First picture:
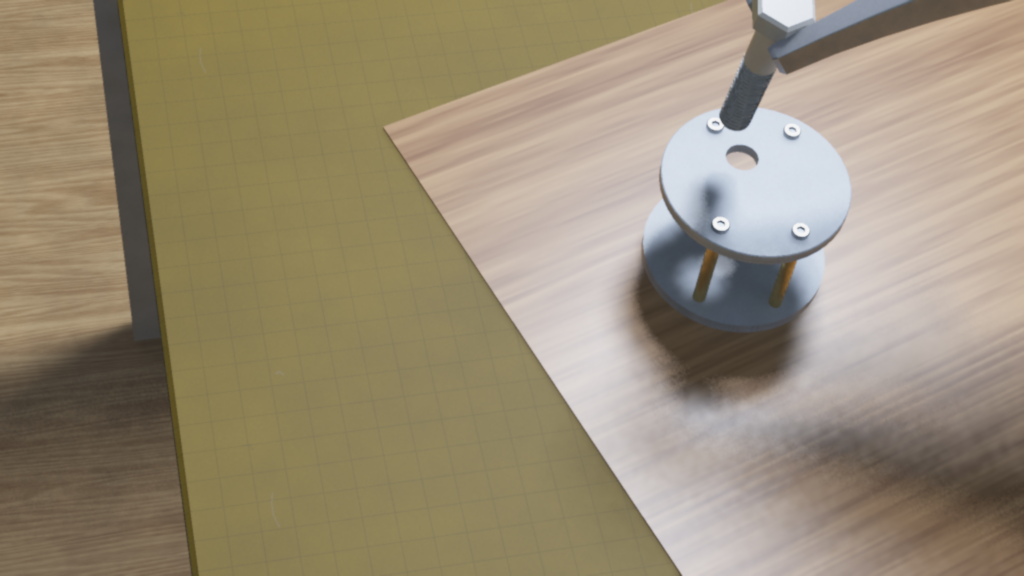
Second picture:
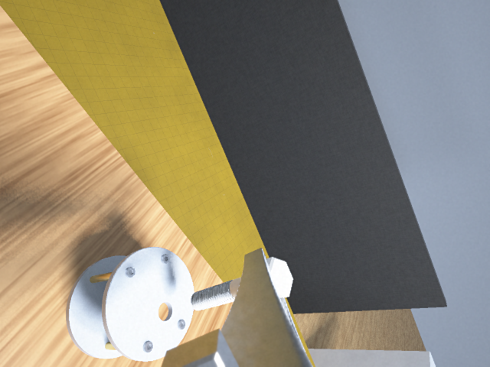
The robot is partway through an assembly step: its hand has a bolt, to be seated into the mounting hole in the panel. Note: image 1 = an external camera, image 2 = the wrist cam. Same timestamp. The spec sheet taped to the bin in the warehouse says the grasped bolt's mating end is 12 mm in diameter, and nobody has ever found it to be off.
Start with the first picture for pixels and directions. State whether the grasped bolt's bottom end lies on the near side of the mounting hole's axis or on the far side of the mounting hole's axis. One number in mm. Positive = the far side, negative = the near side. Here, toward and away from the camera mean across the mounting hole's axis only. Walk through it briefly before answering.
The first picture: tip at [734, 118], mounting hole at [742, 157]
The second picture: tip at [197, 301], mounting hole at [165, 311]
Let g be the gap along the axis, d the offset away from the first picture's camera, and s the offset to the right in the first picture
s ≈ -6.5 mm
In the first picture it looks 12.5 mm out along the axis: 0.66 g + 0.75 d + 0.01 s = 12.5
In the second picture it looks -4.9 mm across the axis (down is positive): 1.0 d + 0.1 s = -4.9
Solving: g = 23.9 mm, d = -4.2 mm
Answer: -4.2
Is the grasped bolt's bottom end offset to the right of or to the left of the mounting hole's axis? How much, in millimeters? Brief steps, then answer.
Tip at [734, 118], mounting hole at [742, 157]
Gap along the axis ≈ 23.7 mm
Pushed straight in, it lands at [722, 160]
Its miss has a component of 18.1 px left
Scale that way ≈ 2.77 px/mm
Offset = 18.1 / 2.77 = 6.5 mm
Answer: left, 6.5 mm
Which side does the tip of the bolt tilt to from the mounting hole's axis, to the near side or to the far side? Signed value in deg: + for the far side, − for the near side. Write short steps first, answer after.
If it were straight, the bolt would be seen about 42° from end-on
It's seen about 35° from end-on
Its tail end leans 42 - 35 = 7° to the near side, so its tip points to the far side
Answer: 7
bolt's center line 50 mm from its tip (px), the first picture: [771, 37]
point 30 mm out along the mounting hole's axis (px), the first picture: [758, 102]
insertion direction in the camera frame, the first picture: [-0.09, 0.58, 0.81]
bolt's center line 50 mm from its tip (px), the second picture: [254, 284]
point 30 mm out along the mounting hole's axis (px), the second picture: [197, 309]
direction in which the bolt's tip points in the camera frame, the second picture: [-0.73, 0.41, 0.55]
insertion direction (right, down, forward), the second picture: [-0.80, 0.28, 0.53]
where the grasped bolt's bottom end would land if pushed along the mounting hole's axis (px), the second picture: [172, 303]
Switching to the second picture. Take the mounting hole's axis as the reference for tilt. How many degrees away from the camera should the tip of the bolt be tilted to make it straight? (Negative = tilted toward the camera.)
-6°
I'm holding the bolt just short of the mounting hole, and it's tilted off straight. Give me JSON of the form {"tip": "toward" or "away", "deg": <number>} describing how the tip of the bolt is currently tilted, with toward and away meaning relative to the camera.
{"tip": "away", "deg": 6}
